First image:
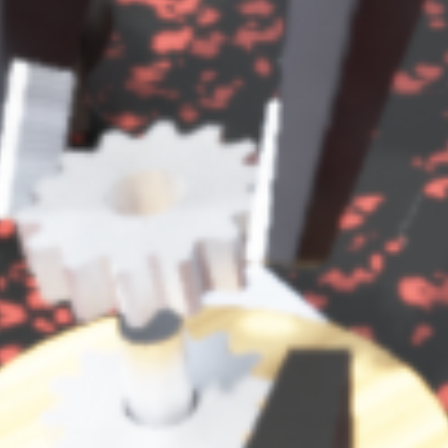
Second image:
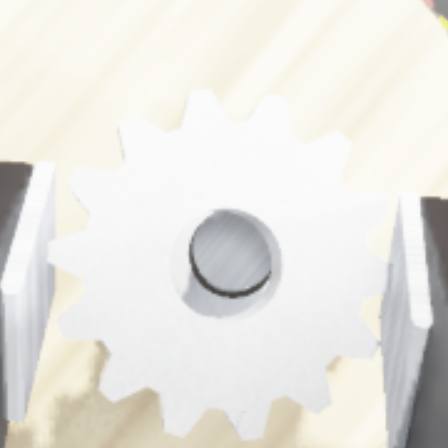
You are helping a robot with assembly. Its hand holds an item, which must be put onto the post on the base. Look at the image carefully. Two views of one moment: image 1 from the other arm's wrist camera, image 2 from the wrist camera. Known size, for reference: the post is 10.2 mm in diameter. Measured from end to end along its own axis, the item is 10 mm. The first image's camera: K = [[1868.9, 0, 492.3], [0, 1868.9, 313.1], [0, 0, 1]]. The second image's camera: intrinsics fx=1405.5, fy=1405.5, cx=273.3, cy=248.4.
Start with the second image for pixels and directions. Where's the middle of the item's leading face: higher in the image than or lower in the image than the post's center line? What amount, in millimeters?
2.4 mm lower

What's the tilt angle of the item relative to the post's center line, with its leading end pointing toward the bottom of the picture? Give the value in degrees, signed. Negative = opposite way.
-2

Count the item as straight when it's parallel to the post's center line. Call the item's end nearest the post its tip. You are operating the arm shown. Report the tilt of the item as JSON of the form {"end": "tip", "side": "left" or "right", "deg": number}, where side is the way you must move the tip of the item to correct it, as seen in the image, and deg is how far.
{"end": "tip", "side": "right", "deg": 5}

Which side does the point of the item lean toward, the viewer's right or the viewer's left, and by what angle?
The viewer's left, 5°

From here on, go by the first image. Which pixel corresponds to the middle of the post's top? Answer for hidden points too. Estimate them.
(149, 323)

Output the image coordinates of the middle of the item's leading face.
(157, 247)

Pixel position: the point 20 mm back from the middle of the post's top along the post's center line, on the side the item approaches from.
(133, 220)

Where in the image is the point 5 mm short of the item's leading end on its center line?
(150, 219)

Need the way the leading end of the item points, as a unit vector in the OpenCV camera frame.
[0.07, 0.78, 0.62]

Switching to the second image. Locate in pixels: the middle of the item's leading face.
(218, 264)

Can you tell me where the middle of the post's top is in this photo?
(234, 248)

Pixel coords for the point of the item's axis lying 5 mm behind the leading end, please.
(222, 264)

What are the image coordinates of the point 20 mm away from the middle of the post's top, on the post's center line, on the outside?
(237, 240)

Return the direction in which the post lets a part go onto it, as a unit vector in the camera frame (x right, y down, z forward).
[-0.04, 0.04, 1.00]

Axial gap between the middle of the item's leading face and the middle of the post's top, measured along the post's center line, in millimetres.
13.4 mm

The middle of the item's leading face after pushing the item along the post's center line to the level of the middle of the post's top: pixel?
(218, 267)

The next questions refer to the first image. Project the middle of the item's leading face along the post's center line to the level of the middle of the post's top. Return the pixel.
(166, 314)
